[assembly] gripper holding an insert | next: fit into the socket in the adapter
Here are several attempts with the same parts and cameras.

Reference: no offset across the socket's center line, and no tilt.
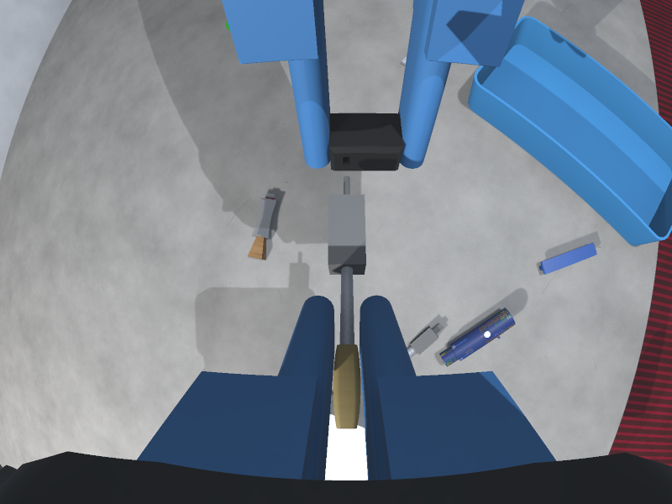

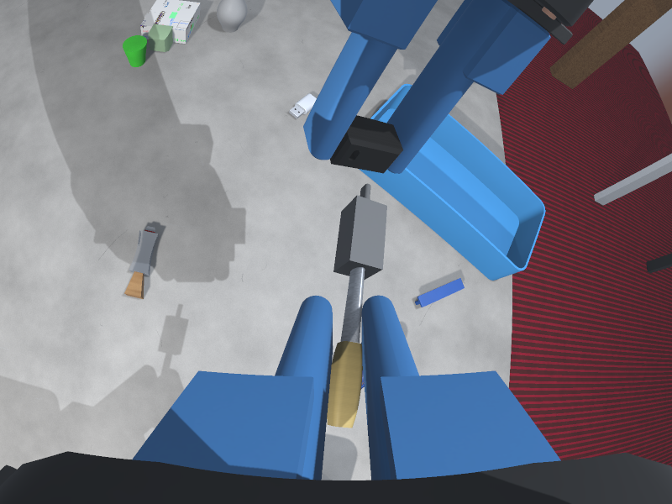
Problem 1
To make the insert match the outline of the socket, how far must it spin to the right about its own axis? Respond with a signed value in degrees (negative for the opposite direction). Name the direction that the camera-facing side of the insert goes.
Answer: +3
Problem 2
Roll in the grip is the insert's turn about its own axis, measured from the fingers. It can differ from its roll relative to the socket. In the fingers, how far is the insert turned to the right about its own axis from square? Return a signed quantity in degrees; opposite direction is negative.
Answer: +25
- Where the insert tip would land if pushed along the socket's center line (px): (356, 153)
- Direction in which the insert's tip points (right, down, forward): [0.12, -0.91, 0.40]
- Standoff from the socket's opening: 16.0 mm

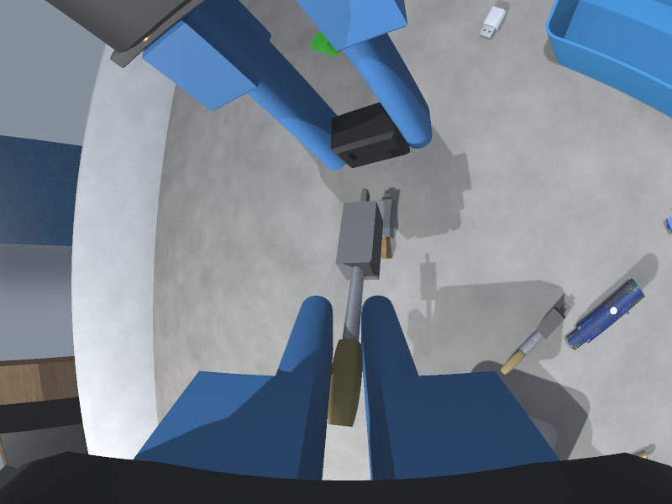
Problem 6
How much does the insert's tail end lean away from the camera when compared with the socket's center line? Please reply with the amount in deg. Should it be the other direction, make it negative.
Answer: -11
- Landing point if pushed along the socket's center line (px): (365, 161)
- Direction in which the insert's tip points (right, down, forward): [0.12, -0.88, 0.46]
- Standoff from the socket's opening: 12.9 mm

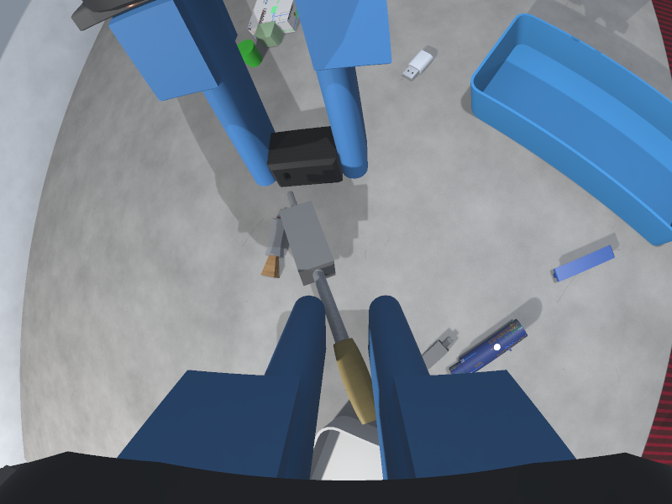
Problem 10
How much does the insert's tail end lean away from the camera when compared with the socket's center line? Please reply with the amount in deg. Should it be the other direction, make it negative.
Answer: -8
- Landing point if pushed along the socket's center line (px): (292, 176)
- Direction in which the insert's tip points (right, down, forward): [-0.33, -0.86, 0.40]
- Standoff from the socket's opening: 7.8 mm

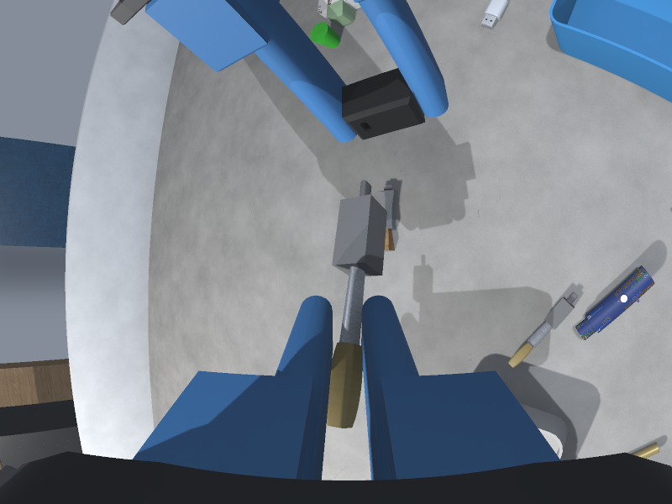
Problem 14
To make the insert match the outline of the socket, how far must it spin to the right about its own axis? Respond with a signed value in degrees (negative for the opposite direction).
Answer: +2
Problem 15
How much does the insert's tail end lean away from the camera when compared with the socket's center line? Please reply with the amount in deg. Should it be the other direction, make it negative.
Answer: -3
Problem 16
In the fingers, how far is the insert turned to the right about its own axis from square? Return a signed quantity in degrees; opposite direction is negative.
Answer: -30
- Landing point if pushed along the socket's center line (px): (364, 141)
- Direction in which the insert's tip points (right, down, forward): [0.12, -0.93, 0.35]
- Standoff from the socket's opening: 17.9 mm
